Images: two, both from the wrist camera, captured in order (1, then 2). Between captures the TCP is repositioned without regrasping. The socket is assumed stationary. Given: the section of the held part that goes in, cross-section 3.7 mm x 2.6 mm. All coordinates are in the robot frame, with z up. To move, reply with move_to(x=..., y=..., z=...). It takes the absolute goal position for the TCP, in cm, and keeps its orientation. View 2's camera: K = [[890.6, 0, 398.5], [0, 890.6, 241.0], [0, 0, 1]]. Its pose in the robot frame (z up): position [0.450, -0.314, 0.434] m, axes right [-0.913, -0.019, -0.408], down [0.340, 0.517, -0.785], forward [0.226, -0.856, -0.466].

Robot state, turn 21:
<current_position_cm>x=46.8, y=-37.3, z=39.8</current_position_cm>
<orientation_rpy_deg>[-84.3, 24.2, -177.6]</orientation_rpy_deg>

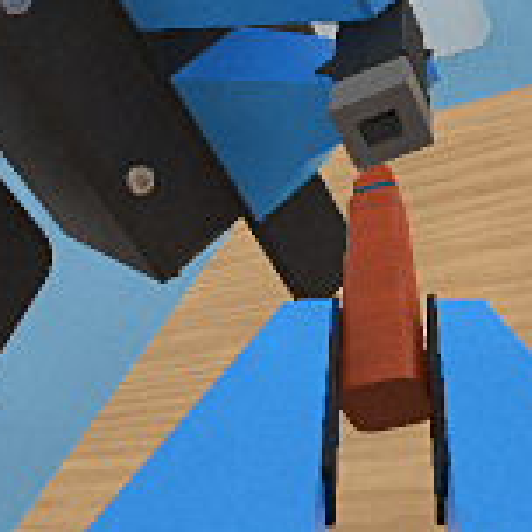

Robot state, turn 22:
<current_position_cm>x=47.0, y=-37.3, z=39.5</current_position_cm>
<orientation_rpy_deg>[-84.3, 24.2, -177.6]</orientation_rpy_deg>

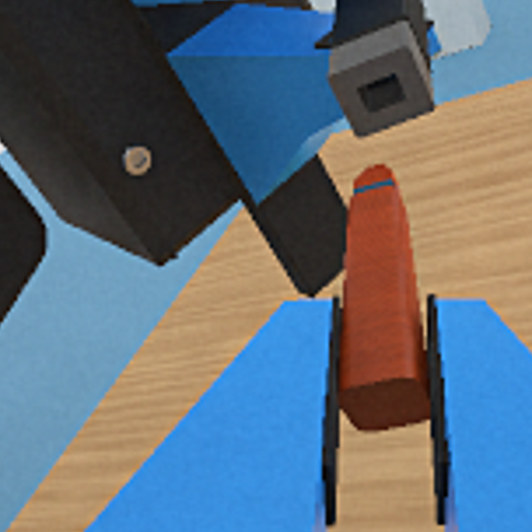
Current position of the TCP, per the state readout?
x=47.0, y=-37.3, z=39.5
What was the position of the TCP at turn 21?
x=46.8, y=-37.3, z=39.8
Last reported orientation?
[-84.3, 24.2, -177.6]
